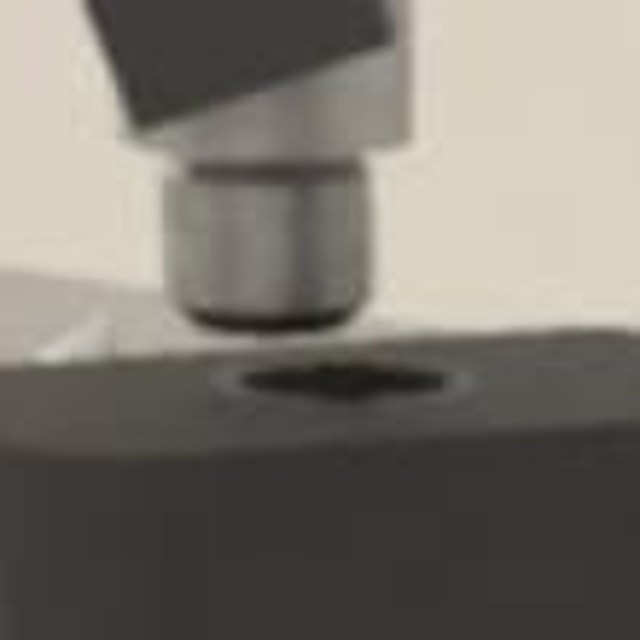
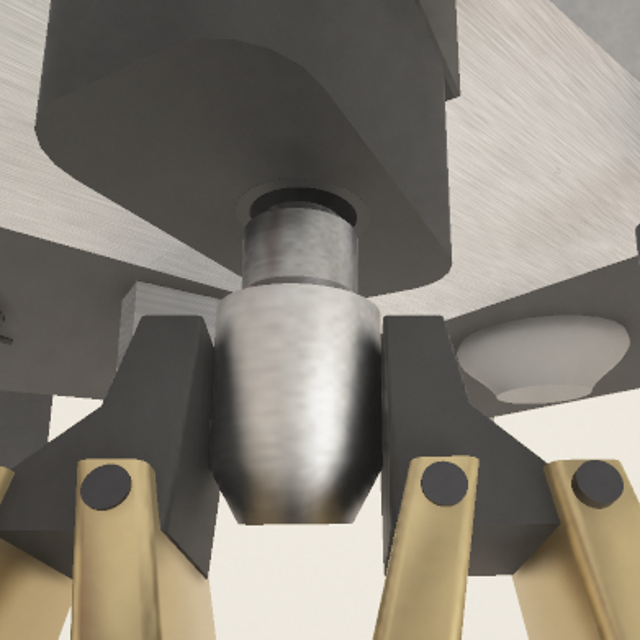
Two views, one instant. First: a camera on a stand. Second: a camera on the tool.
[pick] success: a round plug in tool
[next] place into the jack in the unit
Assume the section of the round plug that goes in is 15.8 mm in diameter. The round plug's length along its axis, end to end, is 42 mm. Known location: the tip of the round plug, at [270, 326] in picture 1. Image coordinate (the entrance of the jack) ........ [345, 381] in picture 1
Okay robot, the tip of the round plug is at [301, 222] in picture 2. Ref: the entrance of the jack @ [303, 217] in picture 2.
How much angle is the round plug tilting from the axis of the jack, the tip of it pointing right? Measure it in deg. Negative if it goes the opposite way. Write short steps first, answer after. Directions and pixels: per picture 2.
Tip at [301, 222]
30 mm back along its center line: [298, 432]
If it were straight, that would be at [298, 432]
The difference has a component of 0.2 px left
At about 7.71 px/mm, that's 0.2 / 7.71 = 0.0 mm
Its tail end leans asin(0.0 / 30) = 0° that way
=> 0
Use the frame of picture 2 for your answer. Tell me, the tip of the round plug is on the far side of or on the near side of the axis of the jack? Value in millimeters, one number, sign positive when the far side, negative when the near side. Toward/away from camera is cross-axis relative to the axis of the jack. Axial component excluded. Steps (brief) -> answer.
Picture 2: tip at [301, 222], jack at [303, 217]
Picture 1: tip at [270, 326], jack at [345, 381]
Let g be the gap along the axis, d the offset away from picture 2's camera, and s the offset to the right in picture 2
s ≈ -0.3 mm
In picture 2 it looks 0.8 mm out along the axis: 0.87 g + 0.49 d = 0.8
In picture 1 it looks -5.5 mm across the axis (right is positive): 0.98 d + 0.18 s = -5.5
Solving: g = 4.0 mm, d = -5.6 mm
=> -5.6
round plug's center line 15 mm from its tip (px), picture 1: [265, 124]
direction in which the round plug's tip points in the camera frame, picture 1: [-0.02, 0.93, 0.36]
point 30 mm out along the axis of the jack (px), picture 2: [301, 410]
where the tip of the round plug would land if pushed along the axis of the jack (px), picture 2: [301, 197]
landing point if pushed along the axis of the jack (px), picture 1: [271, 379]
